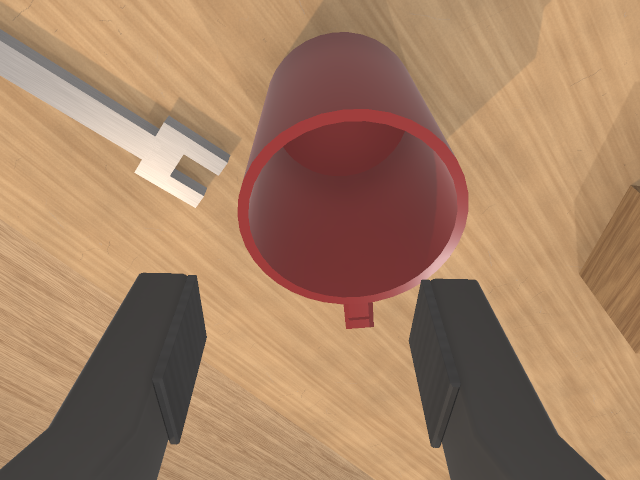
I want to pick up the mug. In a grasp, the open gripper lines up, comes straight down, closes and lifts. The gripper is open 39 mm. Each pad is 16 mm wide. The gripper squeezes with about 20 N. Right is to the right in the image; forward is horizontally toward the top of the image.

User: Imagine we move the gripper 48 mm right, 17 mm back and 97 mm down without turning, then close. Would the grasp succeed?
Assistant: Yes.

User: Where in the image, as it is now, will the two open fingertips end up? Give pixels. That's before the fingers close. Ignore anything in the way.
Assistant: (388, 158) and (491, 161)

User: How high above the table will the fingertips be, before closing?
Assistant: 64 mm
